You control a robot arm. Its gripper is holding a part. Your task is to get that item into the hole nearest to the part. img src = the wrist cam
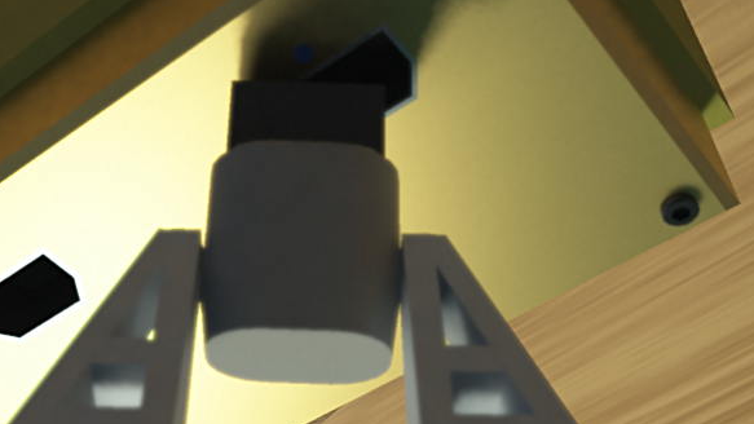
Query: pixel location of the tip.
(307, 104)
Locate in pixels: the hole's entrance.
(346, 96)
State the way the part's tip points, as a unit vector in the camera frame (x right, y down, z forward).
[0.02, -0.85, 0.53]
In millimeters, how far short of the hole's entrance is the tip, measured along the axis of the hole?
1 mm
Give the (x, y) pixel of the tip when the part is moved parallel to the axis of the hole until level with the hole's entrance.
(307, 96)
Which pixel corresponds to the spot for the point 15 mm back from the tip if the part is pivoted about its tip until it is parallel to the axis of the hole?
(305, 198)
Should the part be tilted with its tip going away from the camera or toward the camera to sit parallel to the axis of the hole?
away
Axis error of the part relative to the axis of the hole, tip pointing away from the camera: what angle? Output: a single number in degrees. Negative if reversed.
-18.6
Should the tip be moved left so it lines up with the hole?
no
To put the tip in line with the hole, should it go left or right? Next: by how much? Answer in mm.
4 mm right
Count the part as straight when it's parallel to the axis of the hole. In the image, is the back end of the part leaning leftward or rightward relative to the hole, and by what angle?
Leftward, 1.5°
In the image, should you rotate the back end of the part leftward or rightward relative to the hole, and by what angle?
Rightward, 1.5°
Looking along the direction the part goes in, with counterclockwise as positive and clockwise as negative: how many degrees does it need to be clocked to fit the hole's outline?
40.0°
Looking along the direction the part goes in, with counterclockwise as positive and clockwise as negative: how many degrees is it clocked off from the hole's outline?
-40.0°
